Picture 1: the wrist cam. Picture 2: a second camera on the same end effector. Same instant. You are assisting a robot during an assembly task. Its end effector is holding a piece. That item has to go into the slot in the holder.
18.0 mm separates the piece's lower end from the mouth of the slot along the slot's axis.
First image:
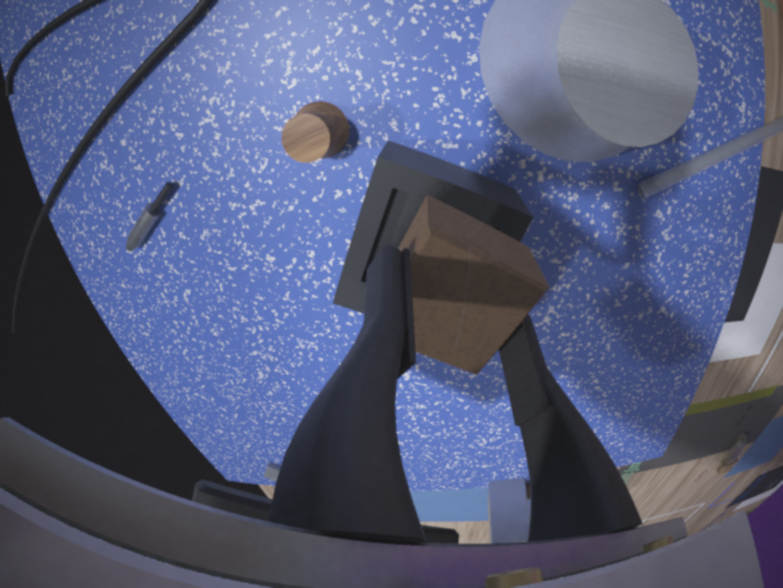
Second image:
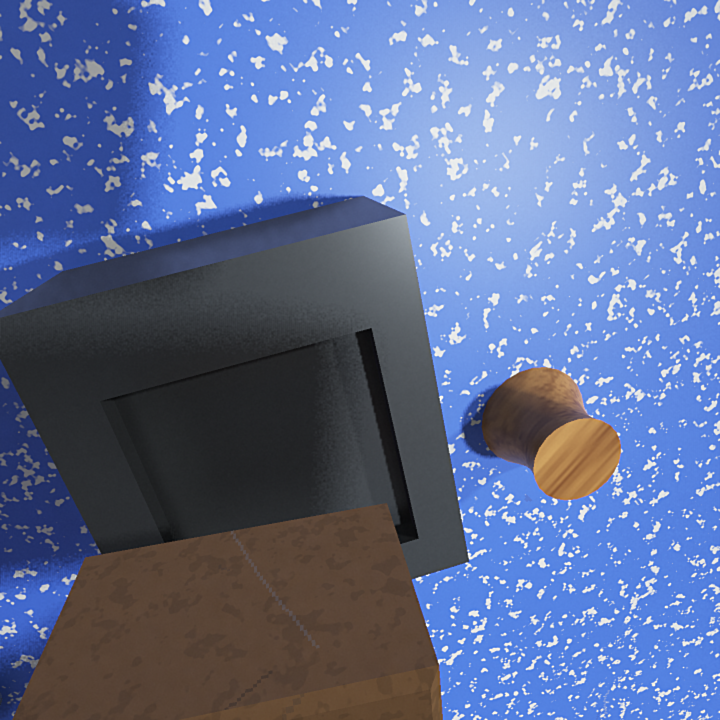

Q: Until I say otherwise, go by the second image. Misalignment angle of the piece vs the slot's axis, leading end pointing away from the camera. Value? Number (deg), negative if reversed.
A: -0.4
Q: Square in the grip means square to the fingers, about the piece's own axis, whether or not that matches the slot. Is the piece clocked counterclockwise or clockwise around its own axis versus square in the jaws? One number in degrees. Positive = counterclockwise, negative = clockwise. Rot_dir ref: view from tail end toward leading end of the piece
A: 6.1
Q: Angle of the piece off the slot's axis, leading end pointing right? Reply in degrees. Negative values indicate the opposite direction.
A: 1.4
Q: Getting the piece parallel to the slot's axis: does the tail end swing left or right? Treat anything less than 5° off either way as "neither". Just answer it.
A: neither
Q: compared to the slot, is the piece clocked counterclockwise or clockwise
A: clockwise
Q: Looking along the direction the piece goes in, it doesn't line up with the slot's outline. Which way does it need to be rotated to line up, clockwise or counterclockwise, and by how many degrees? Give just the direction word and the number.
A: counterclockwise 6.5
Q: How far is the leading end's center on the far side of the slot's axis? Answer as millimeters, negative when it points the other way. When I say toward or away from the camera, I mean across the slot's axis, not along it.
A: 9
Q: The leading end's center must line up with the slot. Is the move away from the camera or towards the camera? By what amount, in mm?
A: Towards, 9 mm
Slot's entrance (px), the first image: (427, 255)
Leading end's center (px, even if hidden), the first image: (451, 266)
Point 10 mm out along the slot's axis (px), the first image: (426, 270)
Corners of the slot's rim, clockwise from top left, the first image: (392, 187), (499, 227), (455, 312), (360, 281)
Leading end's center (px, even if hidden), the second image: (265, 631)
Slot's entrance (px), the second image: (276, 477)
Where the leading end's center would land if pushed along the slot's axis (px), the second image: (263, 531)
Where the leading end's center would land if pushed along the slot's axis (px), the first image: (448, 238)
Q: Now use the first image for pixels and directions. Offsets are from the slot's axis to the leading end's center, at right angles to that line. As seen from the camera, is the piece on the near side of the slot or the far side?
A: near
